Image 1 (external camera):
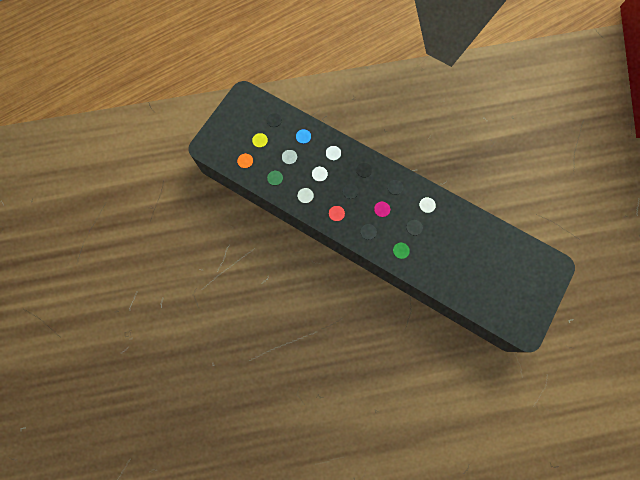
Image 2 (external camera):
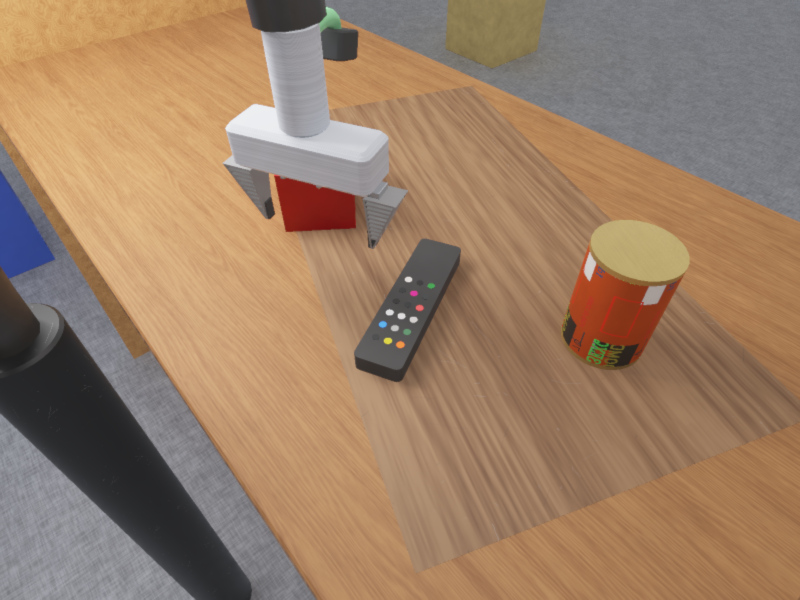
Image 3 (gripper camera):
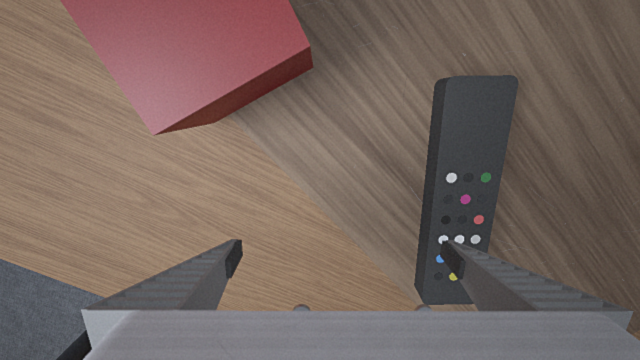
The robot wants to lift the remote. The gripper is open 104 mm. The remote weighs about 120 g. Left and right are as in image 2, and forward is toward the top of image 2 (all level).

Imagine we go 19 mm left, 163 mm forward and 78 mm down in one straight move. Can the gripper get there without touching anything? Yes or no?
No
